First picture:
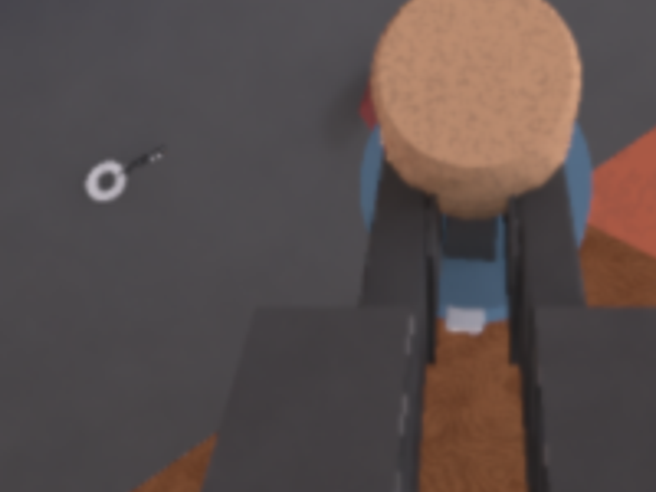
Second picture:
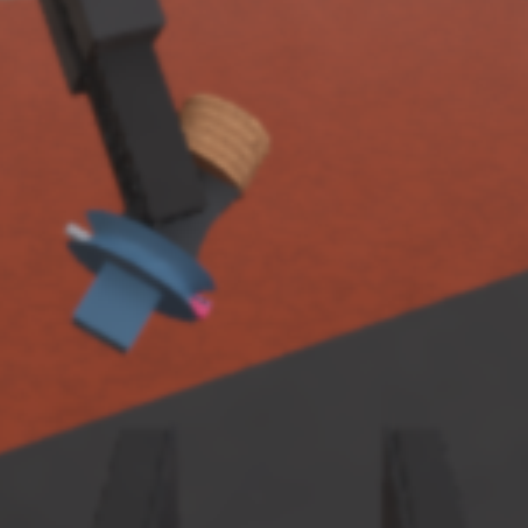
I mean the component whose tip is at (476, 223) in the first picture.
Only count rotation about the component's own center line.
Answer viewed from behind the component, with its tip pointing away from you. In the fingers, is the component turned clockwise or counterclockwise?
Clockwise
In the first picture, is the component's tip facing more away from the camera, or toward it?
Away
